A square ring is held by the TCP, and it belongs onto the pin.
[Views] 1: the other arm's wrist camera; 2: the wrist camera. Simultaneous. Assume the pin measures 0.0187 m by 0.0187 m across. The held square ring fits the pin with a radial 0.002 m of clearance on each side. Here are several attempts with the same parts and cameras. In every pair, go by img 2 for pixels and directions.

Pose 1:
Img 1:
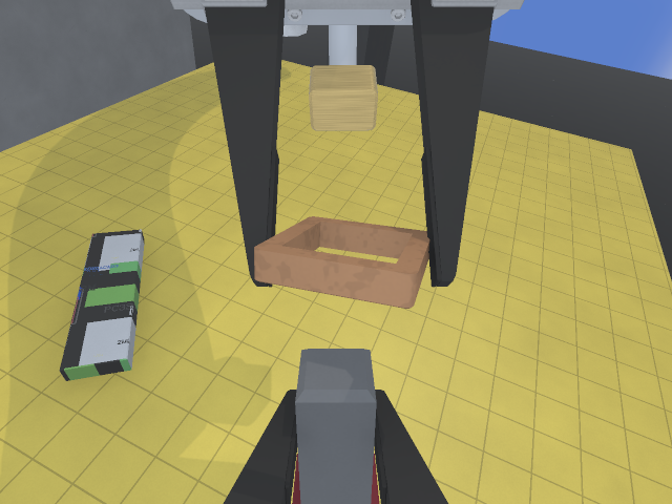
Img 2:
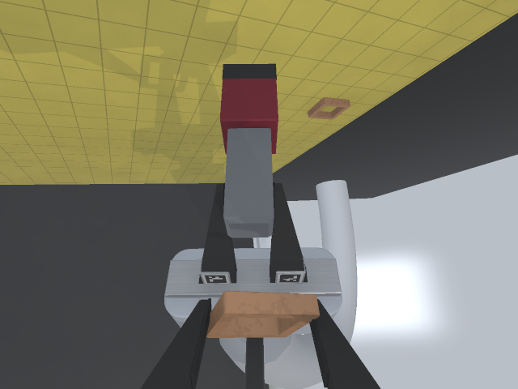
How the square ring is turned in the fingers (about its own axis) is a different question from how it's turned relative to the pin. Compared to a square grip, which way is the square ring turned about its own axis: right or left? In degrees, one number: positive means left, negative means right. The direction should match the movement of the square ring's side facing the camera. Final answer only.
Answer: -18
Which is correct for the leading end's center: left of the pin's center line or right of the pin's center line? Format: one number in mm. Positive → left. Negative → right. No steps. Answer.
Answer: -3
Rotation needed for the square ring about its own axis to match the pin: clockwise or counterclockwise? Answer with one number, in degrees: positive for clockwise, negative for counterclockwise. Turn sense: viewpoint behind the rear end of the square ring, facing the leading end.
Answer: -18
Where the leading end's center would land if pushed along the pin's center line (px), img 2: [257, 231]

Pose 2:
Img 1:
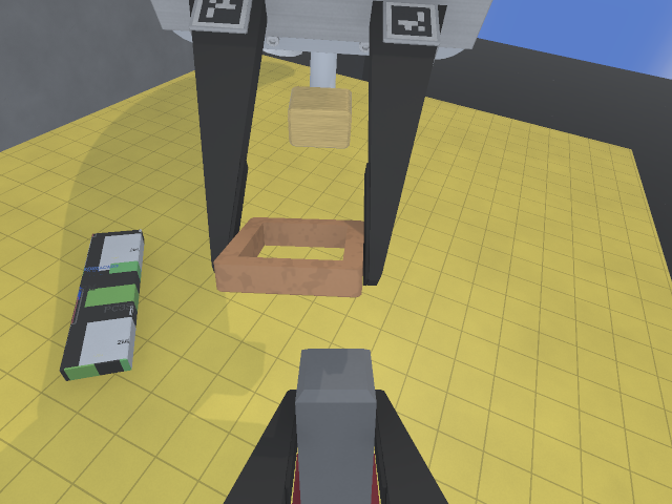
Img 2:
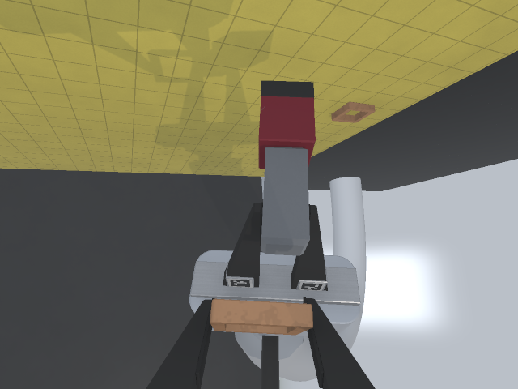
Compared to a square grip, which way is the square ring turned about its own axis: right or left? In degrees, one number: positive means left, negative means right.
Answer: -4
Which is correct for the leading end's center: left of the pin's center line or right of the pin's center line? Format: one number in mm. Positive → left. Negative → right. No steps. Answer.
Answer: 9
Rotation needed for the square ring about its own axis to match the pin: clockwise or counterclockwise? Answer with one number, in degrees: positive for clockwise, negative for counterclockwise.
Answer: -4
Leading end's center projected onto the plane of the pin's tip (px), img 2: [262, 242]
